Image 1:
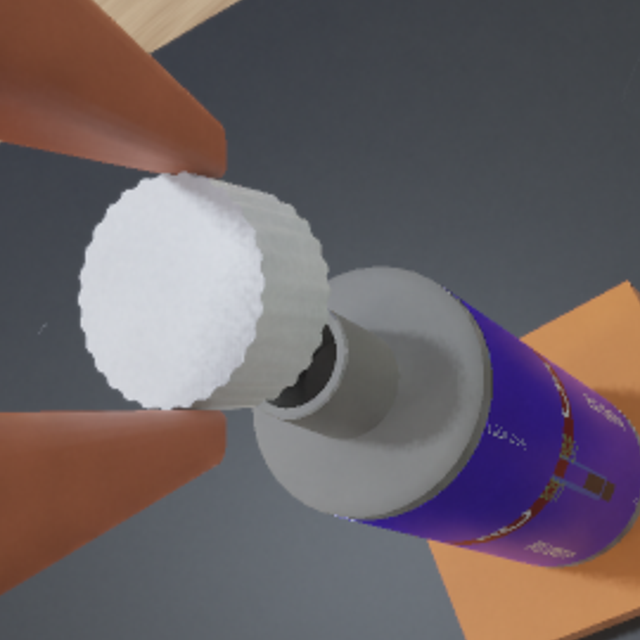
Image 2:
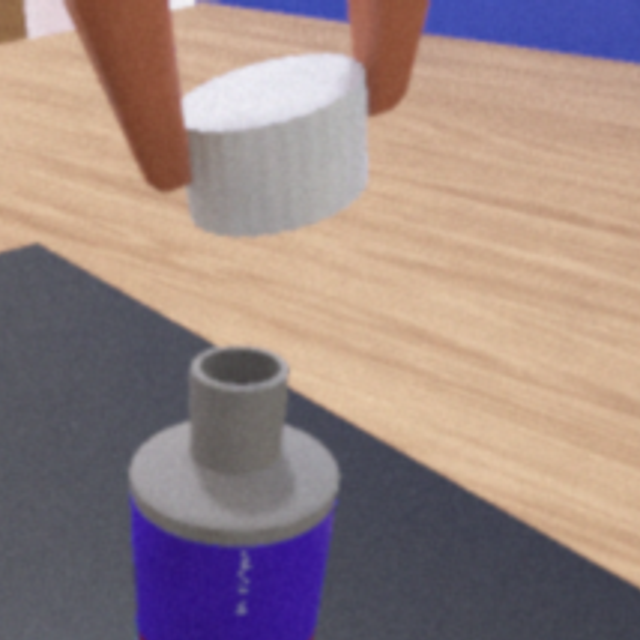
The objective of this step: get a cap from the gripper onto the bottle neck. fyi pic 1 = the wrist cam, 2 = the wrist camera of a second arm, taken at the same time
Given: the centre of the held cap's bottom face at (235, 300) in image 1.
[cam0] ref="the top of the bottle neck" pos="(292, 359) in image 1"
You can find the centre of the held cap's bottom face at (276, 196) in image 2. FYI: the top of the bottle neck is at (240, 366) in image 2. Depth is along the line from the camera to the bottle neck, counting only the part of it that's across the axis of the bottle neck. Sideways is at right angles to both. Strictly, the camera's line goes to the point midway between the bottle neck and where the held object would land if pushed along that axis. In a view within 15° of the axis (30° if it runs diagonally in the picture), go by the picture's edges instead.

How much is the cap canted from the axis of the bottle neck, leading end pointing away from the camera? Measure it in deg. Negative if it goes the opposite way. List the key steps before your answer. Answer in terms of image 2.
If it were straight, the cap would be seen about 74° from end-on
It's seen about 70° from end-on
Its tail end leans 74 - 70 = 4° toward the camera, so its leading end points away from the camera
Answer: 4
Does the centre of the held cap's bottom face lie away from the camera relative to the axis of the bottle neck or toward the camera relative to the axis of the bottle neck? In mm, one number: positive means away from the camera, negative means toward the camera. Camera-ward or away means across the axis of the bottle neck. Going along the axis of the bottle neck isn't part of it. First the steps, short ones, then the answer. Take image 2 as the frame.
Image 2: leading end at (276, 196), bottle neck at (240, 366)
Image 1: leading end at (235, 300), bottle neck at (292, 359)
Let g be the gap along the axis, d the offset away from image 2's camera, and s the offset to the right in image 2
s ≈ 3.6 mm
In image 2 it looks 20.7 mm out along the axis: 0.91 g + 0.42 d - 0.01 s = 20.7
In image 1 it looks 8.1 mm out along the axis: 0.57 g + 0.82 d - 0.03 s = 8.1
Solving: g = 26.7 mm, d = -8.6 mm
Answer: -8.6
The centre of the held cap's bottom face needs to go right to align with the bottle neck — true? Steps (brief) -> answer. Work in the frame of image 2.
Leading end at (276, 196), bottle neck at (240, 366)
Gap along the axis ≈ 26.9 mm
Pushed straight on, it lands at (261, 392)
Its miss has a component of 22.7 px right
Scale that way ≈ 6.38 px/mm
Offset = 22.7 / 6.38 = 3.6 mm
Answer: No
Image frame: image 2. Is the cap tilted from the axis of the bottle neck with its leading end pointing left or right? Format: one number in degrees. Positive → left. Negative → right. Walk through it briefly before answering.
Leading end at (276, 196)
10 mm back along its center line: (268, 108)
If it were straight, that would be at (284, 104)
The difference has a component of 15.7 px left
At about 8.22 px/mm, that's 15.7 / 8.22 = 1.9 mm
Its tail end leans asin(1.9 / 10) = 11° that way, so its leading end points right
Answer: -11
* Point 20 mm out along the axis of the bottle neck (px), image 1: (202, 319)
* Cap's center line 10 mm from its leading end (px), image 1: (176, 292)
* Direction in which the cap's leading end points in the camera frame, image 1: [0.62, 0.00, 0.78]
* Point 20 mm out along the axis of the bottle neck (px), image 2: (248, 230)
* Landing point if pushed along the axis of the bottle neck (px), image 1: (355, 359)
